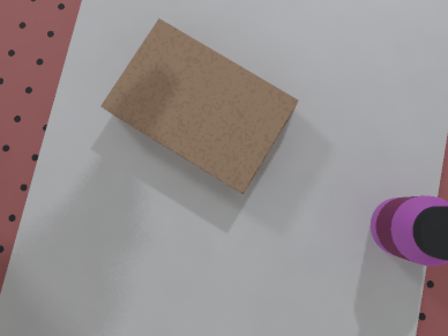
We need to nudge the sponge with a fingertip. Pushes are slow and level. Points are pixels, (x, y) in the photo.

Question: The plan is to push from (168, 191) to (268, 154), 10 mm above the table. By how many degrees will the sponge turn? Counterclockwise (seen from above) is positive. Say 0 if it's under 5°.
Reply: 33
